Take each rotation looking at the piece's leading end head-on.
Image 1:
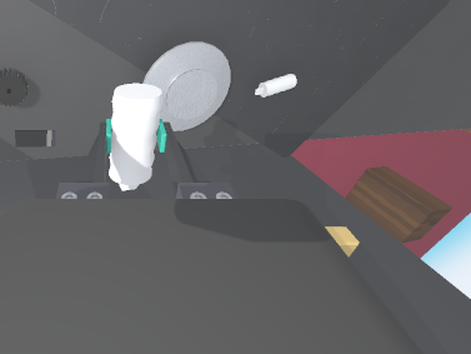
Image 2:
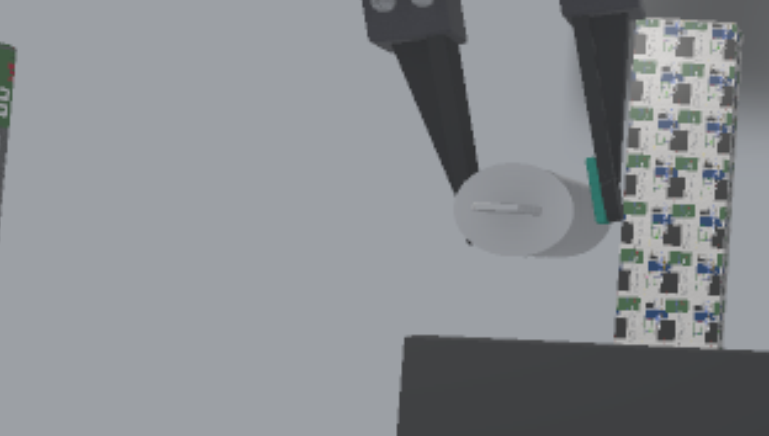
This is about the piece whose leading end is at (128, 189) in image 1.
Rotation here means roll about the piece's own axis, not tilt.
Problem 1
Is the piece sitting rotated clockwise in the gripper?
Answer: yes
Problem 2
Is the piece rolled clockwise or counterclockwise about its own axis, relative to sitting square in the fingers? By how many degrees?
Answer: 13° clockwise
